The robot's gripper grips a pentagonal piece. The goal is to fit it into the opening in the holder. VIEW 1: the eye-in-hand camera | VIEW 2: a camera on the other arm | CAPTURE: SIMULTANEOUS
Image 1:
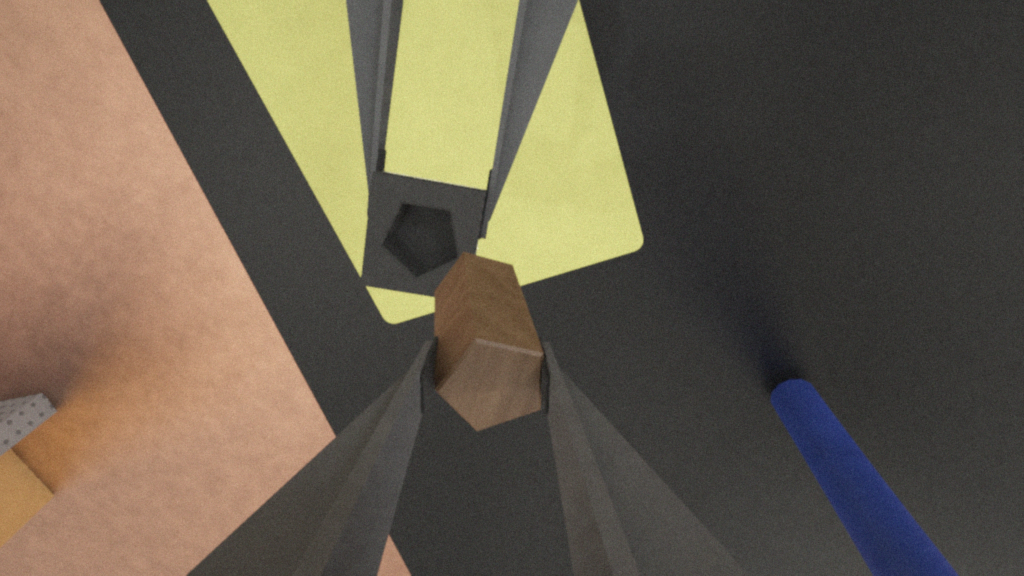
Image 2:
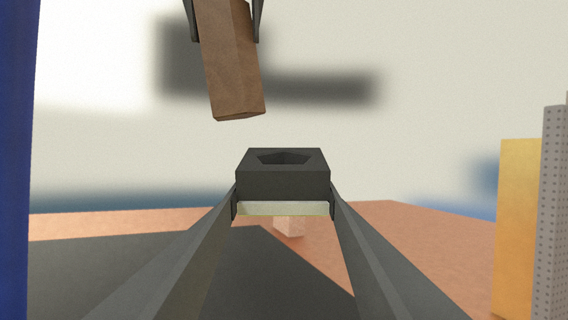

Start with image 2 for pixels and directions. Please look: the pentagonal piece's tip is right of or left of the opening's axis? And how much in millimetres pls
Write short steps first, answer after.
Tip at [238, 117], opening at [283, 157]
Gap along the axis ≈ 19.7 mm
Pushed straight in, it lands at [239, 151]
Its miss has a component of 43.5 px left
Scale that way ≈ 1.81 px/mm
Offset = 43.5 / 1.81 = 24.0 mm
=> left, 24.0 mm
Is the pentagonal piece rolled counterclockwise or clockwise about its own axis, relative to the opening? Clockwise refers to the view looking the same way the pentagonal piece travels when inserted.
clockwise
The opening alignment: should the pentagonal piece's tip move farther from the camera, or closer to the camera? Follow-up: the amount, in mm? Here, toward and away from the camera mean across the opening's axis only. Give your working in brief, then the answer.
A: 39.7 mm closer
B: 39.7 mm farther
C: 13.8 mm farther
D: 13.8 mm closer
Tip at [238, 117], opening at [283, 157]
Gap along the axis ≈ 19.7 mm
Pushed straight in, it lands at [239, 151]
Its miss has a component of 6.2 px farther from the camera
Scale that way ≈ 0.45 px/mm
Offset = 6.2 / 0.45 = 13.8 mm
=> D
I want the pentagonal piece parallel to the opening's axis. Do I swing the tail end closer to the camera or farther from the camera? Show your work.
If it were straight, the pentagonal piece would be seen about 83° from end-on
It's seen about 95° from end-on
Its tail end leans 95 - 83 = 12° farther from the camera, so its tip points closer to the camera
=> closer
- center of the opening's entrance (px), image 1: [421, 239]
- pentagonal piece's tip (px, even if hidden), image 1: [477, 288]
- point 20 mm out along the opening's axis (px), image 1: [413, 247]
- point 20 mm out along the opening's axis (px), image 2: [283, 119]
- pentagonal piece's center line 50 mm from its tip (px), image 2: [223, 24]
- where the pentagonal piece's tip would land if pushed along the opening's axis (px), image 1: [479, 277]
